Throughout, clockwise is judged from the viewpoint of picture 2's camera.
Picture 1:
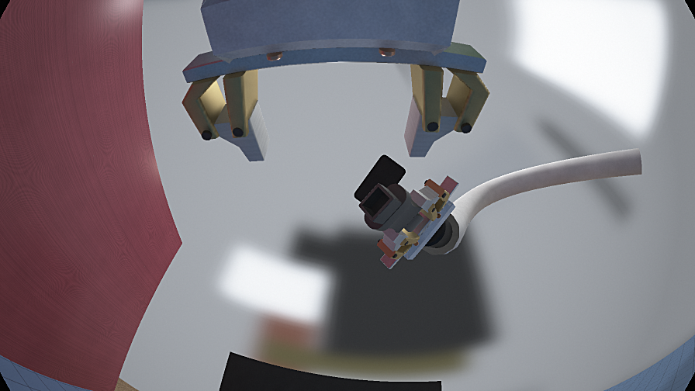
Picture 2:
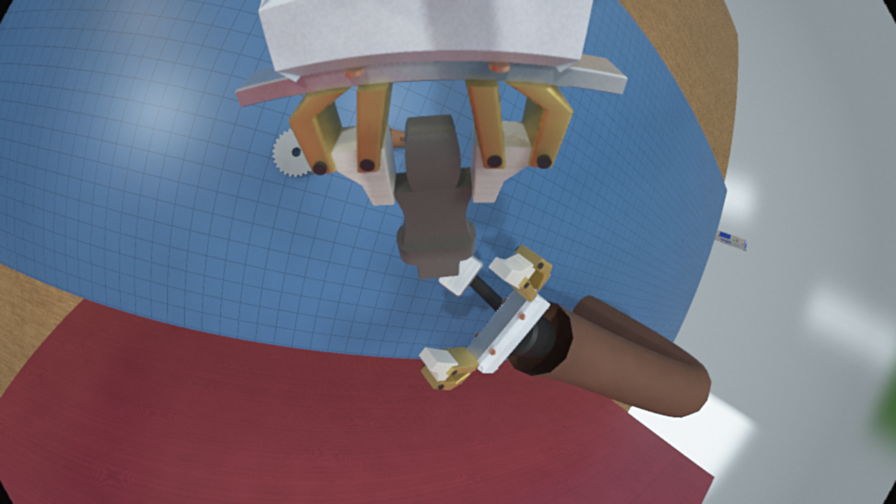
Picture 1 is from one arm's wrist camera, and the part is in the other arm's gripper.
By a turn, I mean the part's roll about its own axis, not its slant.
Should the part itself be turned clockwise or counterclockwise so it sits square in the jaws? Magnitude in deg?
Clockwise, 5°
